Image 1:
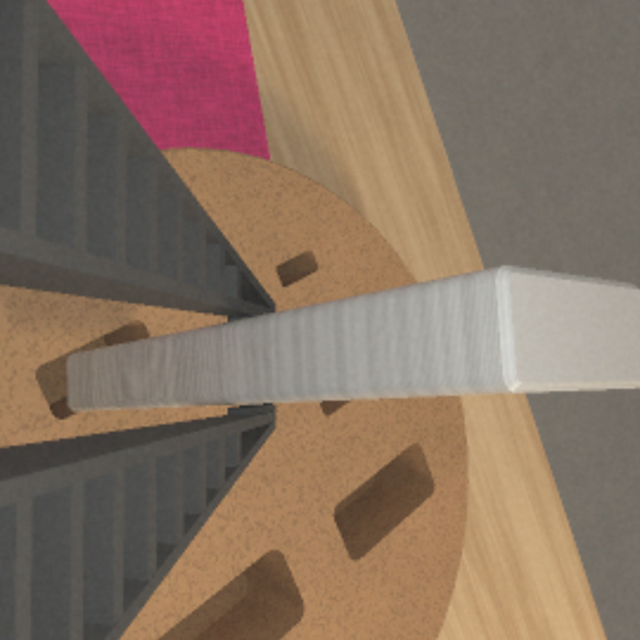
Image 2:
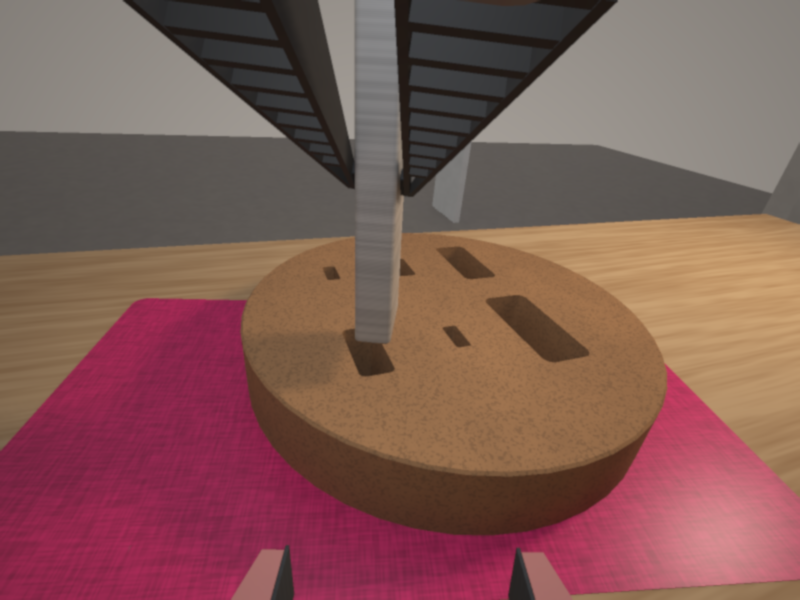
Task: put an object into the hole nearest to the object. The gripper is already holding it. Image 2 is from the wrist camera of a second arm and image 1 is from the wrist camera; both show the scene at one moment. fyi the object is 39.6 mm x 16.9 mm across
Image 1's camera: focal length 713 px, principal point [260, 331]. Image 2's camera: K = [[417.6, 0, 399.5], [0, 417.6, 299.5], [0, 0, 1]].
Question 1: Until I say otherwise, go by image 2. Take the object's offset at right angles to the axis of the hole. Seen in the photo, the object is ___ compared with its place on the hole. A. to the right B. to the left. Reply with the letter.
A

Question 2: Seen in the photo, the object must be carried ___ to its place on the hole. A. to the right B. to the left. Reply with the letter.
B

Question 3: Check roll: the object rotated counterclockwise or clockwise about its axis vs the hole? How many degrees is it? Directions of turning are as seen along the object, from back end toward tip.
clockwise, 25 degrees

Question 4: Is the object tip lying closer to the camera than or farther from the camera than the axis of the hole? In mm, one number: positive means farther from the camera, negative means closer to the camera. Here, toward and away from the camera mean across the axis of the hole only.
0.9

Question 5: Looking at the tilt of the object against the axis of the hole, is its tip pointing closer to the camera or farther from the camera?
closer

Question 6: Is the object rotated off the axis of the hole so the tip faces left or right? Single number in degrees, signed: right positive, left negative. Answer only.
2

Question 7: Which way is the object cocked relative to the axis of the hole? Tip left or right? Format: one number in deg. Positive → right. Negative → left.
2
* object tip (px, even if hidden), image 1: [127, 381]
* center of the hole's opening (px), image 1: [101, 368]
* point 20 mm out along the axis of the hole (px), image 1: [127, 366]
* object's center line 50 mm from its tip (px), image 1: [217, 371]
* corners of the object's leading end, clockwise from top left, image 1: [69, 357], [179, 358], [180, 403], [69, 407]
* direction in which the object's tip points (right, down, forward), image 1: [-0.60, 0.10, 0.79]
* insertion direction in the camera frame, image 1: [-0.58, 0.07, 0.81]
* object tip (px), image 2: [377, 322]
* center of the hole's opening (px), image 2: [367, 349]
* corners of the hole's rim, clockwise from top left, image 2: [340, 330], [372, 326], [396, 371], [360, 377]
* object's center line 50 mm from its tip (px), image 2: [380, 228]
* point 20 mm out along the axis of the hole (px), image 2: [368, 317]
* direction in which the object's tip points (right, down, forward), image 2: [-0.05, 0.88, 0.47]
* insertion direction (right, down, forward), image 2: [-0.08, 0.86, 0.50]
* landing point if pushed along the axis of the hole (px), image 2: [376, 349]
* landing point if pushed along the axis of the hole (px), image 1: [105, 382]

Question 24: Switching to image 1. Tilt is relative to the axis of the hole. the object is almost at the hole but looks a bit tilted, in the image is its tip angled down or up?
its tip is angled down.

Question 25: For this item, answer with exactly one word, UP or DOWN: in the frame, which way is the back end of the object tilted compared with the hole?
UP

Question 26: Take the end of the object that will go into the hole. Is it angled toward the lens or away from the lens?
Toward the lens

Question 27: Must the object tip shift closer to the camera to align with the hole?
yes
